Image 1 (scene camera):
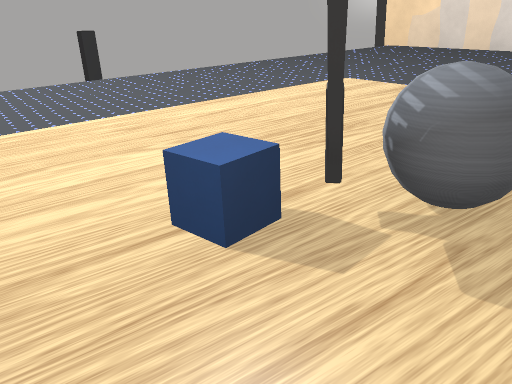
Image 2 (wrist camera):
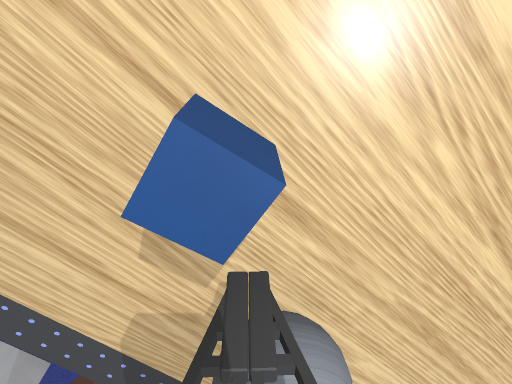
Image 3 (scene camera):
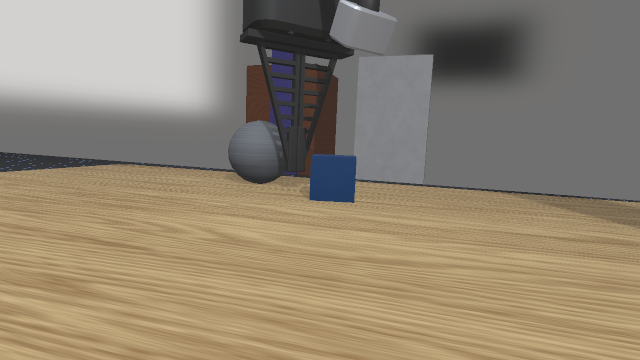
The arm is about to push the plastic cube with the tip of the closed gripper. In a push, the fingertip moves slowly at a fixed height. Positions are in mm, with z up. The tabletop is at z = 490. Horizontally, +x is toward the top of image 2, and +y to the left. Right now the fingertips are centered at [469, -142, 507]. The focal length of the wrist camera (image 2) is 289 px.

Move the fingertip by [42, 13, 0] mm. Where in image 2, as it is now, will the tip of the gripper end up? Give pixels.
[209, 186]

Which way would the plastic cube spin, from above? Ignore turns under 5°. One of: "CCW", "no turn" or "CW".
CW

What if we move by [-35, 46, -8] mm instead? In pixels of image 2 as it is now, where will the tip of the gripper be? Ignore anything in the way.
[154, 320]
